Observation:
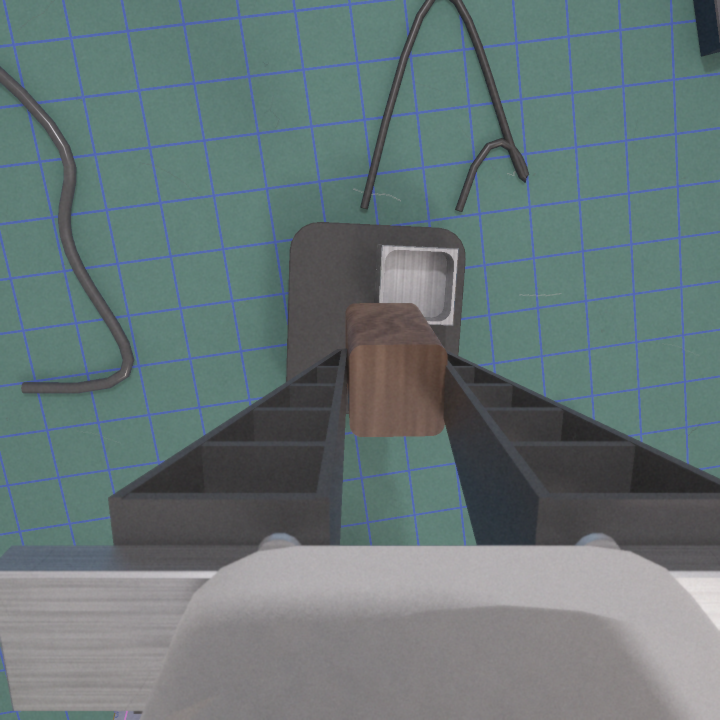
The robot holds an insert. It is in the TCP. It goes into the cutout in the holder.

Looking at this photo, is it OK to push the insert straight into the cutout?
Not yet. Tilt the insert's rear end 2.0 deg to the right and 5.1 deg toward the top of the picture, pivoting on its tip. Turn it 2.9 deg clockwise, as seen from its rear end. Move the insert 18.4 mm to the right and 13.4 mm toward the top of the picture. Then push it straight in.
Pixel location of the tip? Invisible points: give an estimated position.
(382, 339)
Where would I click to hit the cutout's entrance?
(418, 286)
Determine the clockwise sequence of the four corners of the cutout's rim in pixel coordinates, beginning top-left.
(385, 249), (455, 252), (450, 321), (381, 319)
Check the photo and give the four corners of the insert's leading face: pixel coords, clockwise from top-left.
(345, 303), (419, 302), (418, 374), (345, 374)
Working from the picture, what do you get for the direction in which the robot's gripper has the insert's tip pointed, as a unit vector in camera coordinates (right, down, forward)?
[-0.04, -0.27, 0.96]
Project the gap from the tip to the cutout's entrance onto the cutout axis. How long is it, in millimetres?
Hard to tell when looking along the axis: roughly 39 to 65 mm. A look from the side would settle it.
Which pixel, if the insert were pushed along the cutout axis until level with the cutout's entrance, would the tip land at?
(369, 321)
